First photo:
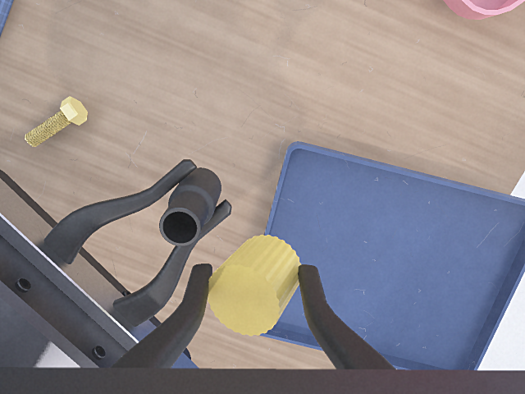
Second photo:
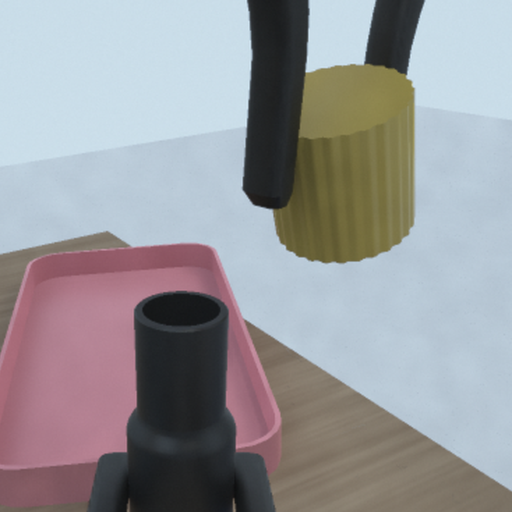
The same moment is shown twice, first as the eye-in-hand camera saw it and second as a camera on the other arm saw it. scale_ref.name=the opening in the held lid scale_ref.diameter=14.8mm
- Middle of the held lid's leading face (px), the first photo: (269, 266)
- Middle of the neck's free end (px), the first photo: (179, 227)
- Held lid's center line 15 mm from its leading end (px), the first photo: (248, 292)
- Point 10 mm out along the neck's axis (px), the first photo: (172, 241)
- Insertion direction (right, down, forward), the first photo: [0.02, -0.32, 0.95]
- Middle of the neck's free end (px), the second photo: (181, 309)
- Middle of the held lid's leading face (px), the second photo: (343, 221)
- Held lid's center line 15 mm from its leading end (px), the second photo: (336, 130)
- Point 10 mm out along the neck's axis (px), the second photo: (181, 238)
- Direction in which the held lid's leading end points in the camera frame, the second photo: [0.22, 0.71, 0.66]
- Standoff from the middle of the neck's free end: 7.4 mm
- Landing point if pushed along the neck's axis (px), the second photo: (338, 267)
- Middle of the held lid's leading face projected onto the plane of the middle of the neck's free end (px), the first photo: (269, 255)

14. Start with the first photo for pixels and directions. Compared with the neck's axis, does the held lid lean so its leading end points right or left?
Right

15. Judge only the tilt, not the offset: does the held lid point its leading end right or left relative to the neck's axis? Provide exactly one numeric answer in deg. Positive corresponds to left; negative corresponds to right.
-20

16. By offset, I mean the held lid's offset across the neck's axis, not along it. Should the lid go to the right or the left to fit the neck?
It should go to the left.

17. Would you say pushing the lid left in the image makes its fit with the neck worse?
No

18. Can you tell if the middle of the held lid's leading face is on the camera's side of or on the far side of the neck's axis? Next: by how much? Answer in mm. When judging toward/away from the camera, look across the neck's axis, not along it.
Far side, 2.1 mm

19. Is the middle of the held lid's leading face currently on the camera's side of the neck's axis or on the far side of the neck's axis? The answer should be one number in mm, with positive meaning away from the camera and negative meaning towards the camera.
2.1

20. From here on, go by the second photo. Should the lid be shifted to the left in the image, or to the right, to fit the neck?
It should be shifted to the left.

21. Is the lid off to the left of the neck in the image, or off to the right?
It's off to the right.

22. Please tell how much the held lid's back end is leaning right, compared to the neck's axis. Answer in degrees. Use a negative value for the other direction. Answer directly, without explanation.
-11

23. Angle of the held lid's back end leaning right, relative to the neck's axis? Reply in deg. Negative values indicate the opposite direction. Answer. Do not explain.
-11
